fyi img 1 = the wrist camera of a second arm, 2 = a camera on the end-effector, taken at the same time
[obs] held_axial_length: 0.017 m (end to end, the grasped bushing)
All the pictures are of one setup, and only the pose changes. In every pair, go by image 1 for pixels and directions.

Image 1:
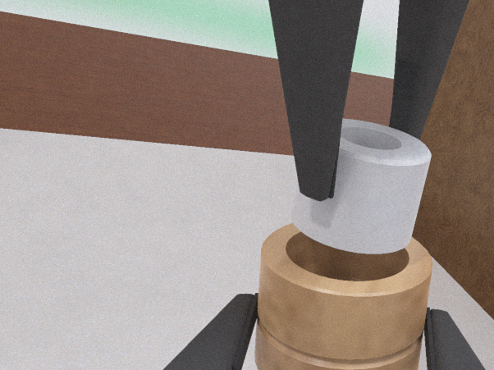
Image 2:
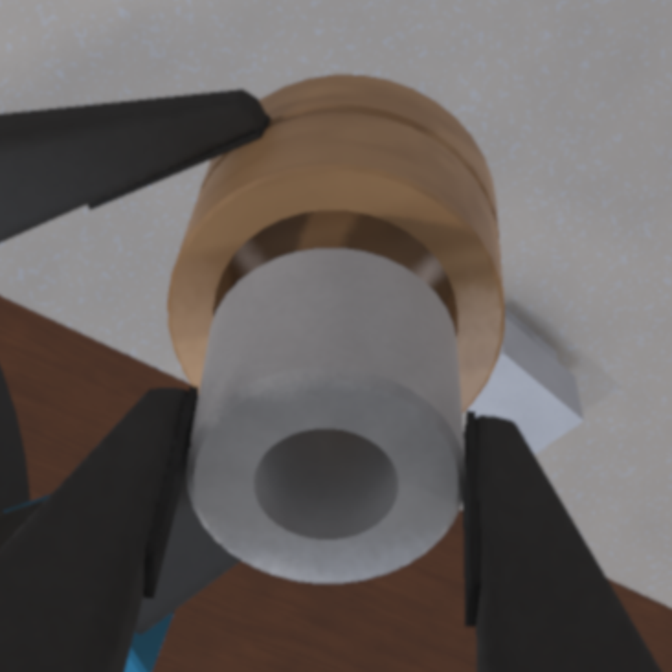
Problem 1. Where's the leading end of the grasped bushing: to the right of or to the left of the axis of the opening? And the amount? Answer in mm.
0.1 mm right
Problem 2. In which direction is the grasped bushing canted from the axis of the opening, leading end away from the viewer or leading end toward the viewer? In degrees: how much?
1° away
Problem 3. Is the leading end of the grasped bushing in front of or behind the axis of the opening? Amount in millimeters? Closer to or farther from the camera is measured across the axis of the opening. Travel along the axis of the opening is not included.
0.1 mm behind
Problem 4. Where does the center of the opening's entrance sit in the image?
(347, 251)
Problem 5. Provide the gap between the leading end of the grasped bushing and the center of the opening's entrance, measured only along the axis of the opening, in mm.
5.4

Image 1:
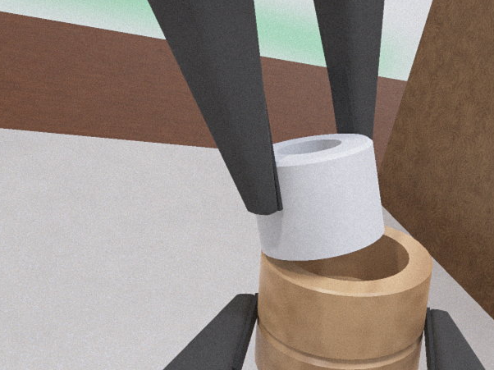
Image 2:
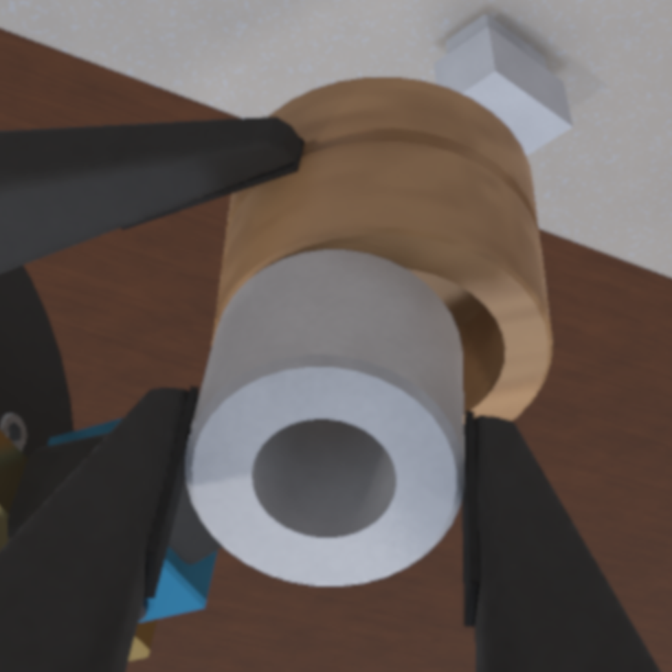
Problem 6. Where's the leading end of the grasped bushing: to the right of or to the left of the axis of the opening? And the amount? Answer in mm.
4.7 mm left
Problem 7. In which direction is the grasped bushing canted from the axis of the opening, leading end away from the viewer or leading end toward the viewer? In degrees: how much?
5° toward
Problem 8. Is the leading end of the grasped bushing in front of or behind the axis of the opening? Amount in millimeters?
1.9 mm in front
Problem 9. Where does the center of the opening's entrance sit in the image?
(347, 251)
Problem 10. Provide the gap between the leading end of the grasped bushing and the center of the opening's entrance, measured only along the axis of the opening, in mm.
3.3

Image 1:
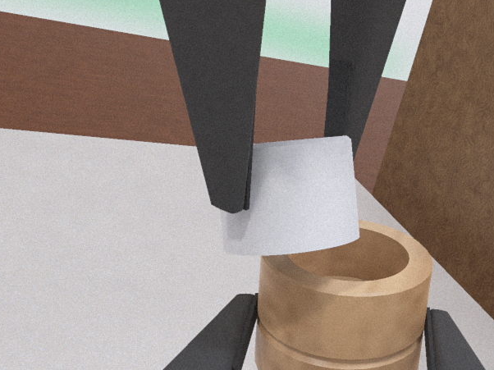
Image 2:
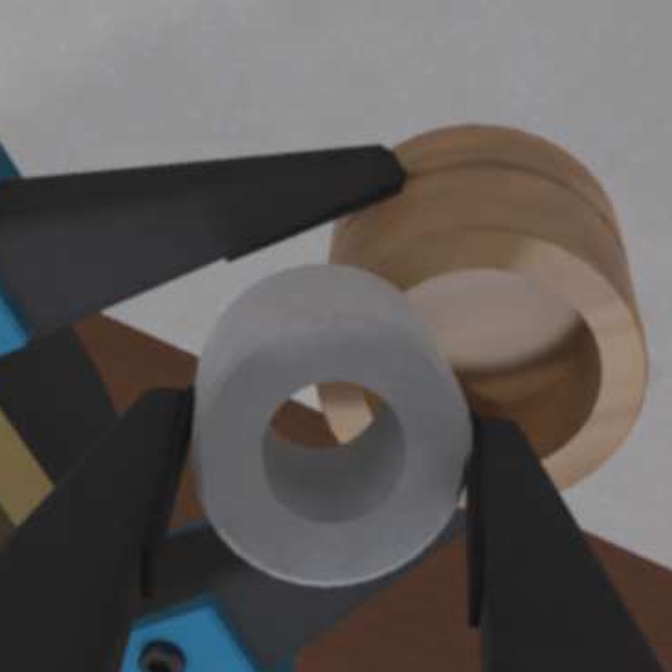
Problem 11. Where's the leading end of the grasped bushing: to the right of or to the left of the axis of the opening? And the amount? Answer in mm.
9.8 mm left
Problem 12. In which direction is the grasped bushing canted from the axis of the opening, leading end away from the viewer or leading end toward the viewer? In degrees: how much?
16° toward
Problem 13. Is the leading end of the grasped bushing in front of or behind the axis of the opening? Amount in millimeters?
11.2 mm in front
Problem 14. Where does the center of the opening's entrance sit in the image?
(347, 251)
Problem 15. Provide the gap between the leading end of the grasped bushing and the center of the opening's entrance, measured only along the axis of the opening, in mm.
6.2

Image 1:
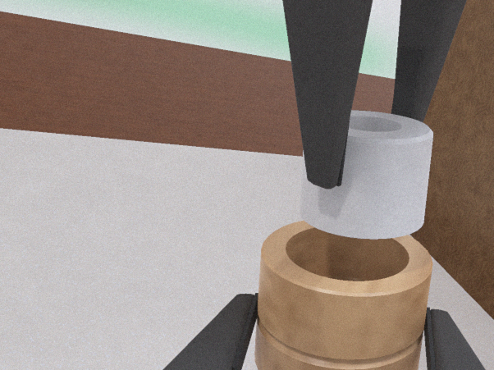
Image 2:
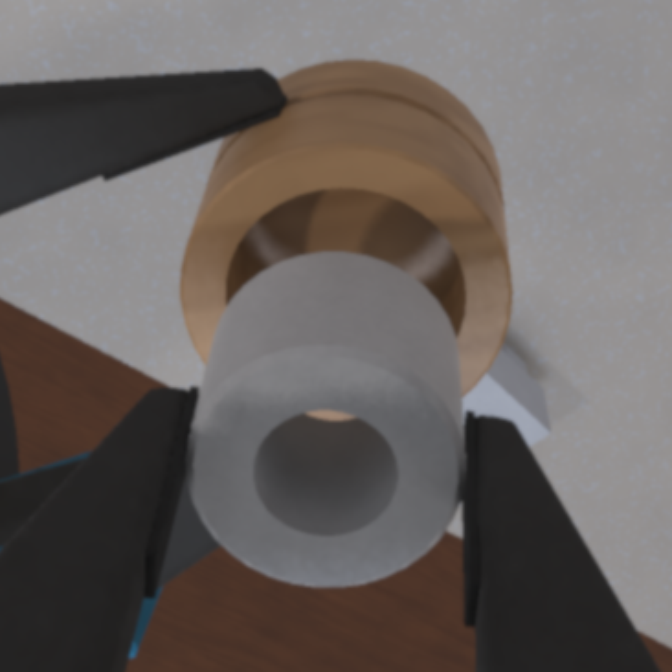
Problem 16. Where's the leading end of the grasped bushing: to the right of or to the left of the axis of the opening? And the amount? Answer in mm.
1.8 mm right
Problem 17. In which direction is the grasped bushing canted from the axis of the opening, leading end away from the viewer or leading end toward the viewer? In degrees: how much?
2° toward
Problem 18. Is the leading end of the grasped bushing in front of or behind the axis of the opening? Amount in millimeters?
1.4 mm in front
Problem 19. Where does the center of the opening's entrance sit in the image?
(347, 251)
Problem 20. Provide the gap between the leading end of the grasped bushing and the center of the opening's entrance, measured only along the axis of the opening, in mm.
8.1
